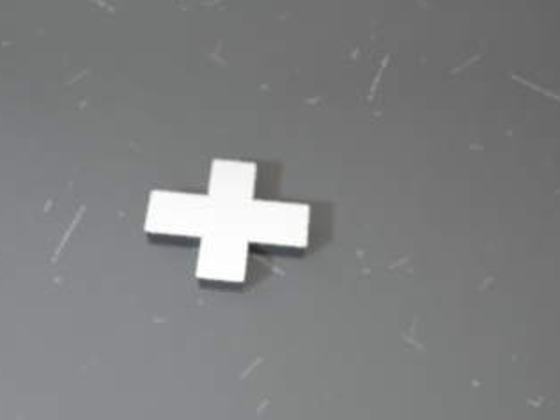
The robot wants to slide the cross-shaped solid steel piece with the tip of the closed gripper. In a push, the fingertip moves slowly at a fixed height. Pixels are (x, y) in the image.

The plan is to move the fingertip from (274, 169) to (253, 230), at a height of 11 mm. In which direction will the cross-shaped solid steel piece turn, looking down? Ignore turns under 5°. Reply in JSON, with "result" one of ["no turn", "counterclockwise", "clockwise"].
{"result": "clockwise"}
